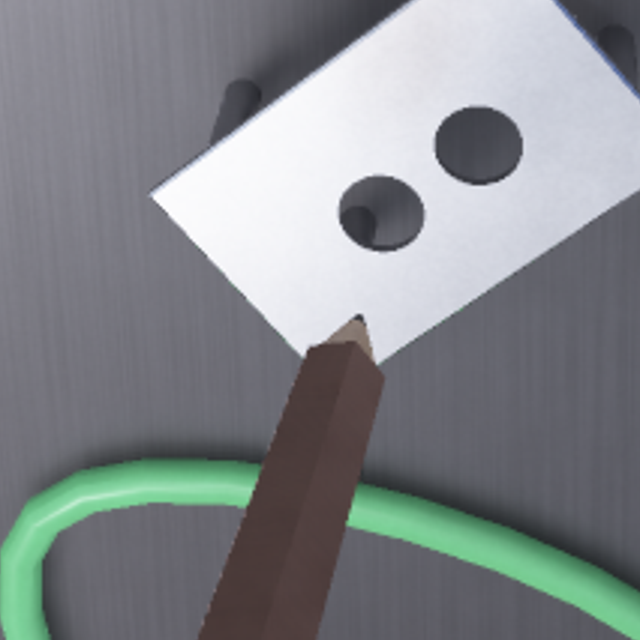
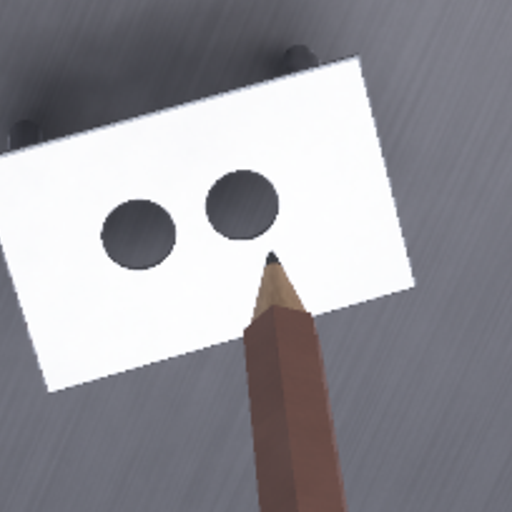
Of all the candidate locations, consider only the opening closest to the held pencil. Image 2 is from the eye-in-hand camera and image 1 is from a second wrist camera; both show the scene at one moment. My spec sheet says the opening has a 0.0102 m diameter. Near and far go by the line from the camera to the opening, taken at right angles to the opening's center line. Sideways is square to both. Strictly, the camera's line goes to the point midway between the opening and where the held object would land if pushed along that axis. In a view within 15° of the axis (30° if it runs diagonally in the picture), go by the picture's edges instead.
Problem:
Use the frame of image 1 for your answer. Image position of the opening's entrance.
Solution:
[381, 214]
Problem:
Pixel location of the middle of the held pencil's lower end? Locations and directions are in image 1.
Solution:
[359, 317]
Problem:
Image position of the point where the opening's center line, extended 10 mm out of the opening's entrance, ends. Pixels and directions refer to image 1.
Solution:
[375, 254]
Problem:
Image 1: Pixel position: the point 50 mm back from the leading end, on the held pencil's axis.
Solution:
[301, 497]
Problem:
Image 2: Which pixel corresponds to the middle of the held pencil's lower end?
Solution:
[271, 253]
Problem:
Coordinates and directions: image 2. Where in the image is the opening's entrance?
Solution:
[242, 205]
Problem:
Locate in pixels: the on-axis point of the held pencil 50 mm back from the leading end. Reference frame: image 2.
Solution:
[301, 488]
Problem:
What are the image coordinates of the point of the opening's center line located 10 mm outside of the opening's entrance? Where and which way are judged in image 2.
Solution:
[250, 225]
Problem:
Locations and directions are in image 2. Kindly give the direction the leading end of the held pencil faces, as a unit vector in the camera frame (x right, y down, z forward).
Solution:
[-0.11, -0.46, 0.88]
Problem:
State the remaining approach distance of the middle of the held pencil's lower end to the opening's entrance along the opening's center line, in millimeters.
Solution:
23.2 mm
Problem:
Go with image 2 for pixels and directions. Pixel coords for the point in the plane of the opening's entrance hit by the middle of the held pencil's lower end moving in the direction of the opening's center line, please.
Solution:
[250, 204]
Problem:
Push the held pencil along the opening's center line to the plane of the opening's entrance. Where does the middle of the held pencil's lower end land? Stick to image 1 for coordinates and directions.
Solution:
[373, 218]
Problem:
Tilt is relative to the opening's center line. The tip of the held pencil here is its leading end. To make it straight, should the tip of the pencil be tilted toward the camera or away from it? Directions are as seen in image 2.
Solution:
The tip should be tilted 9° away from the camera.
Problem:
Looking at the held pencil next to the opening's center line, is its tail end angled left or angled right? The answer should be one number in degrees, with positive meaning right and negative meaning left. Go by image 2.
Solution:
-7
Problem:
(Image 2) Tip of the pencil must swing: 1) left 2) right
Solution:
1
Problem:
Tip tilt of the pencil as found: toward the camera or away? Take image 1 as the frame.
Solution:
As found, the tip is tilted 12° away from the camera.
